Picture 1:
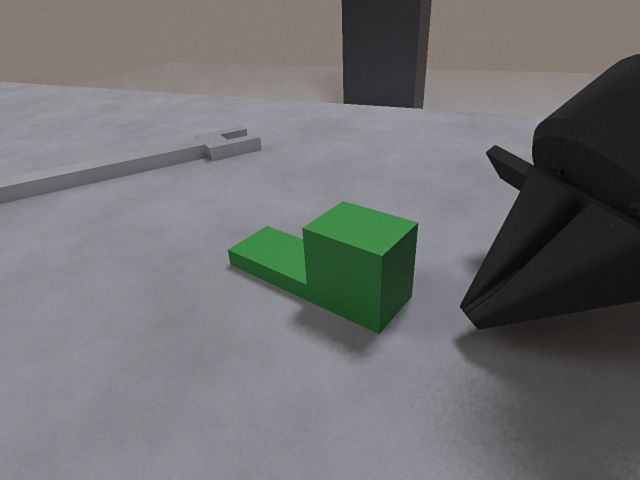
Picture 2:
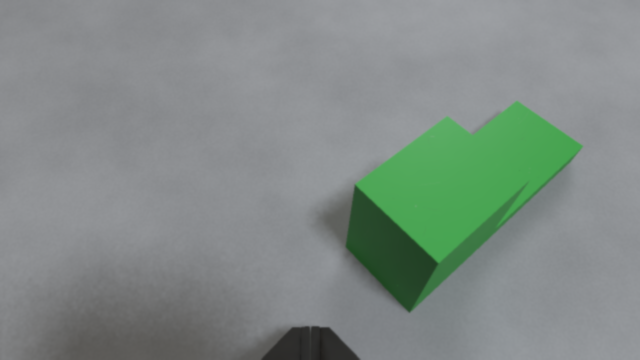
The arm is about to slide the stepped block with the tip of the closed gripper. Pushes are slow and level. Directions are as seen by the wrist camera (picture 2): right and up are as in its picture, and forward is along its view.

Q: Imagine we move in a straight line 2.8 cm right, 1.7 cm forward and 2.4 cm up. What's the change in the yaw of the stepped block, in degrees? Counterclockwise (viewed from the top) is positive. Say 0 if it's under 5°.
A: 0

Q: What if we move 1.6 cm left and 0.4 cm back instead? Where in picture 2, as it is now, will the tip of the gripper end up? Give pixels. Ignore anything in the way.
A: (249, 338)

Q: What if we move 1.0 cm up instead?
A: (310, 298)
